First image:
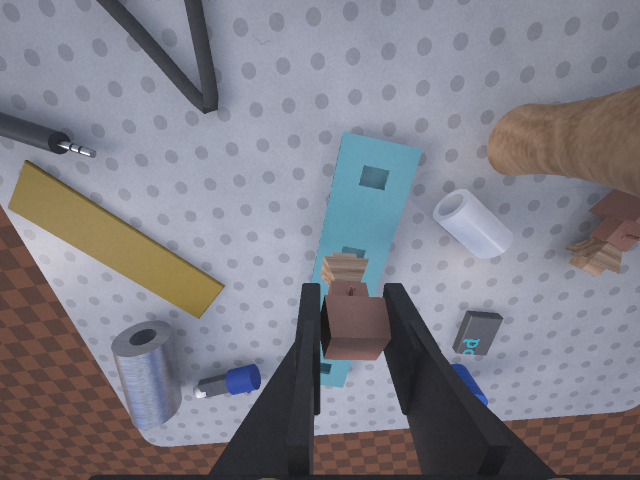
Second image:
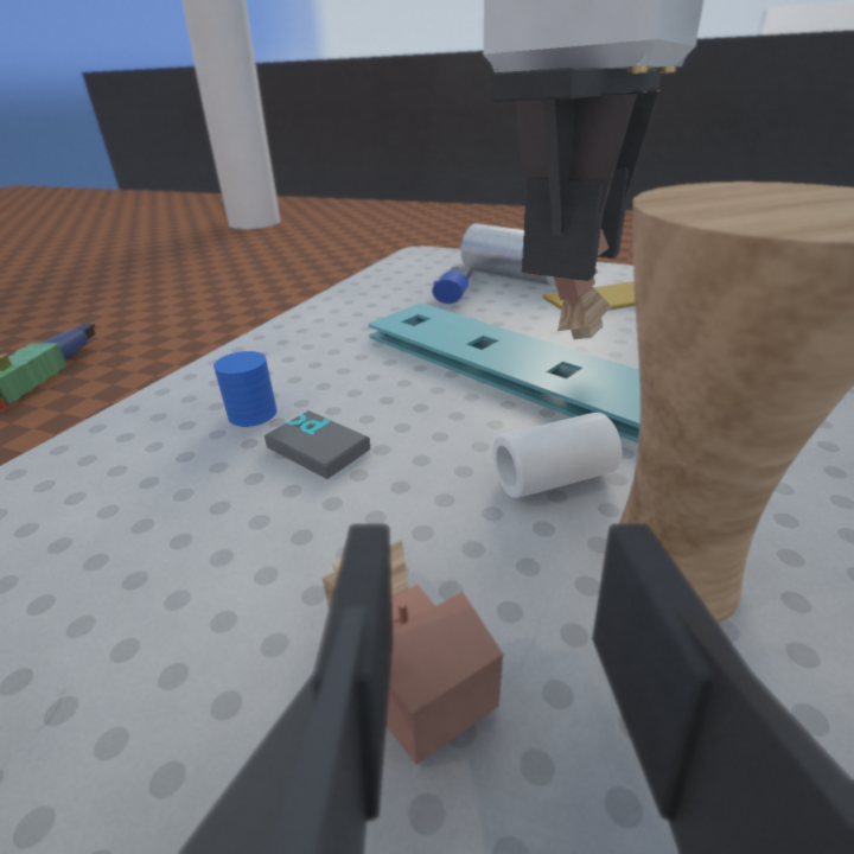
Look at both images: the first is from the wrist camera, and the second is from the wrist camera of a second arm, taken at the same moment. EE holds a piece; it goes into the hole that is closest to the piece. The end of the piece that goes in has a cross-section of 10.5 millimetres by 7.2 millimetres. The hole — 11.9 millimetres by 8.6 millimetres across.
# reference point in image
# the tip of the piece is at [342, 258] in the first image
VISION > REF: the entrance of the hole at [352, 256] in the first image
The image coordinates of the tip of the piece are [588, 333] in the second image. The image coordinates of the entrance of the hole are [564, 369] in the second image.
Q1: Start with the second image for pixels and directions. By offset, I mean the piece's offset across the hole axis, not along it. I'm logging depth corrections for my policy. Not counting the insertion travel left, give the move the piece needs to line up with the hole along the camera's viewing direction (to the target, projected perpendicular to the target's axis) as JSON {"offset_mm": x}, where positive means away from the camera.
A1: {"offset_mm": -4.9}
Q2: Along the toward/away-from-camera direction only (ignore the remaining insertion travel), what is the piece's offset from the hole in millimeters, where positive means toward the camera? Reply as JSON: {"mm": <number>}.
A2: {"mm": -4.9}
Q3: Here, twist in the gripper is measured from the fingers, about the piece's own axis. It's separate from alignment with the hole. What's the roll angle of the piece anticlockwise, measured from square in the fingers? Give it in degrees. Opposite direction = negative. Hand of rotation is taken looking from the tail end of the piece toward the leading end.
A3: -7
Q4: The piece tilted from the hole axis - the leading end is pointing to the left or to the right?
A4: Right
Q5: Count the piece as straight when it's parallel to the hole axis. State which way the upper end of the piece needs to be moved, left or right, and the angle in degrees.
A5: Right, 21 degrees
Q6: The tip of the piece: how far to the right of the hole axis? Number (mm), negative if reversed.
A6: 6.8
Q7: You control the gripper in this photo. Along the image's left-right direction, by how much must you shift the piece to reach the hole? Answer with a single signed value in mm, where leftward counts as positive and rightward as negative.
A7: +6.8 mm
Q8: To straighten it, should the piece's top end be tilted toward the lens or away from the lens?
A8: Toward the lens, 4 degrees.
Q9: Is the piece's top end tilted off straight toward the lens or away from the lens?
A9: Away from the lens, 4 degrees.
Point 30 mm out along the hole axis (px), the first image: [363, 289]
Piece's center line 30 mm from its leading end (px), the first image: [351, 320]
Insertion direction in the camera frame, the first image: [0.00, -0.36, 0.93]
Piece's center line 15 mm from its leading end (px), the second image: [578, 294]
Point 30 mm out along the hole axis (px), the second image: [574, 291]
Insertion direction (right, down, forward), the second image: [0.03, 0.84, 0.55]
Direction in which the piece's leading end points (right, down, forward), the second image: [0.35, 0.86, 0.37]
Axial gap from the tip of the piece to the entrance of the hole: 13.1 mm
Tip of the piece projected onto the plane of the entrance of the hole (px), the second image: [583, 365]
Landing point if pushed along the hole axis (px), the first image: [340, 246]
